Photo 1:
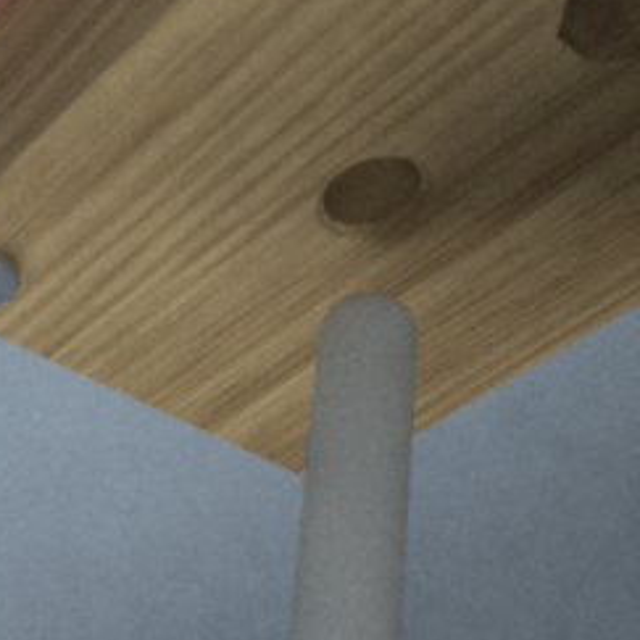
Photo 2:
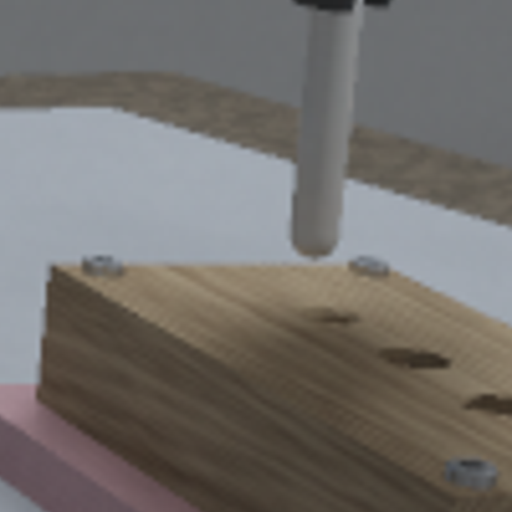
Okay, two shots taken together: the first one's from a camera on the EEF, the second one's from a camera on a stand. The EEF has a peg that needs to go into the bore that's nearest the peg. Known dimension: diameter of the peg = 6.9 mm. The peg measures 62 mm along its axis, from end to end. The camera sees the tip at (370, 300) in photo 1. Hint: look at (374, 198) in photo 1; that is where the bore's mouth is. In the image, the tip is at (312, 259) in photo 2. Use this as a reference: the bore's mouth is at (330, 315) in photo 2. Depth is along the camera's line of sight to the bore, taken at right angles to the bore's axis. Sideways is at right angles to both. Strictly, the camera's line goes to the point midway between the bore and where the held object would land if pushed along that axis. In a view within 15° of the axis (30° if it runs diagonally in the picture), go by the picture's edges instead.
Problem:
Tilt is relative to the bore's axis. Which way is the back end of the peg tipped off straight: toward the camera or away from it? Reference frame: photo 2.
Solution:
The back end is tipped away from the camera.
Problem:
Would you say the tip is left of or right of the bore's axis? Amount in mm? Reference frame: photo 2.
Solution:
Left, 3.4 mm
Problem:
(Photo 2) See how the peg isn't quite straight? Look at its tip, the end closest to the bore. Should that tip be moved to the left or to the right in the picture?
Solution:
Left
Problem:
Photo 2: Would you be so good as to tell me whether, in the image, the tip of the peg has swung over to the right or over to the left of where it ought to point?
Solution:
It has swung 2° over to the right.
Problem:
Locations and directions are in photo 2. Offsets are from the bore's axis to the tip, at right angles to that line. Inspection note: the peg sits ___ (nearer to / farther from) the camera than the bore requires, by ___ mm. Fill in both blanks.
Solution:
Farther from, 2.3 mm
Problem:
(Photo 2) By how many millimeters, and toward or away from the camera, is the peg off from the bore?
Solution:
2.3 mm away from the camera.
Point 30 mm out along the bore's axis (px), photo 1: (492, 529)
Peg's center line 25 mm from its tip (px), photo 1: (346, 601)
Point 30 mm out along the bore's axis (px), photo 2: (359, 95)
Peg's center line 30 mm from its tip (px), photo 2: (333, 38)
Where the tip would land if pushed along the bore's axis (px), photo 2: (305, 308)
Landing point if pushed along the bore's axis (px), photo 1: (349, 236)
